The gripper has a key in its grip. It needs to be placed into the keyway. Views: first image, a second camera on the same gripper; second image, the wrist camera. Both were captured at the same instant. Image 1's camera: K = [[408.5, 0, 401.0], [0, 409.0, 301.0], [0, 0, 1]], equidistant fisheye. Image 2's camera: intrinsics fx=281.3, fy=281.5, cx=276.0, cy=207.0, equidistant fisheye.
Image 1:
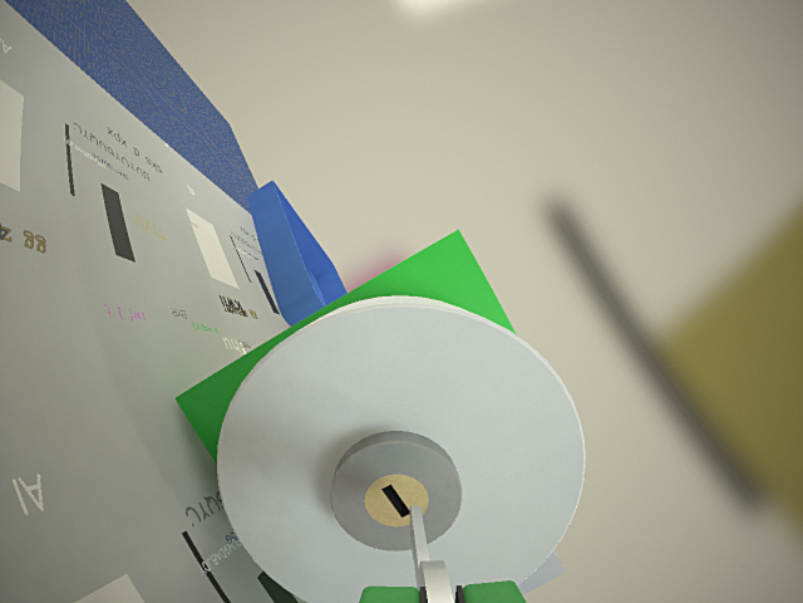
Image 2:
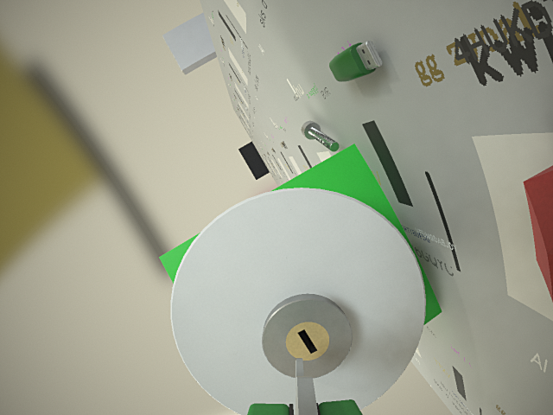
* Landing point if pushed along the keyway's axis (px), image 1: (411,492)
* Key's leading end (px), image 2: (298,361)
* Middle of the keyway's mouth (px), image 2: (307,341)
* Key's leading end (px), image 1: (414,515)

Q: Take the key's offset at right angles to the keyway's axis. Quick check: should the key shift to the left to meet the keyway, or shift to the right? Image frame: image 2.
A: It should shift to the right.

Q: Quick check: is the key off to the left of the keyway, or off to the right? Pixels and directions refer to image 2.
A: It's off to the left.
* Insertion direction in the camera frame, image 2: [0.03, 0.06, 1.00]
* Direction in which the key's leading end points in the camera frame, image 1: [-0.05, -0.07, 1.00]

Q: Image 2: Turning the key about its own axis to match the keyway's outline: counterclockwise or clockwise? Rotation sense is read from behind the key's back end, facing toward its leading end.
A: Counterclockwise

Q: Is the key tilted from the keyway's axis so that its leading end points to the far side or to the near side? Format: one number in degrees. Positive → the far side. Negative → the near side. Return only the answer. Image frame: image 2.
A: 1
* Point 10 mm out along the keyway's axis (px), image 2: (310,354)

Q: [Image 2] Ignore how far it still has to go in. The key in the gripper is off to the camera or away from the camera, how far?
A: Away from the camera, 1.9 mm.
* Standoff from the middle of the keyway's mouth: 10.0 mm

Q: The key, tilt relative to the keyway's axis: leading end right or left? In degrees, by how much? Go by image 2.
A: 1 degree right
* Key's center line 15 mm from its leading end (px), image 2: (300,386)
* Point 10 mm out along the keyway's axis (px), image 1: (397,524)
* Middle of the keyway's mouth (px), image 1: (396,501)
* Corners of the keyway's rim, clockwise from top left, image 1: (381,488), (391,484), (411,513), (401,517)
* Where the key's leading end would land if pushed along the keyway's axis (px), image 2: (297,348)
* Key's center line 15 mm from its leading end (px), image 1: (420,559)

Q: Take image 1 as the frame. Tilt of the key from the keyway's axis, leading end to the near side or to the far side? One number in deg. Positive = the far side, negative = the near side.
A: -1

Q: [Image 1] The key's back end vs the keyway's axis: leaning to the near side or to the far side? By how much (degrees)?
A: 1 degree to the far side
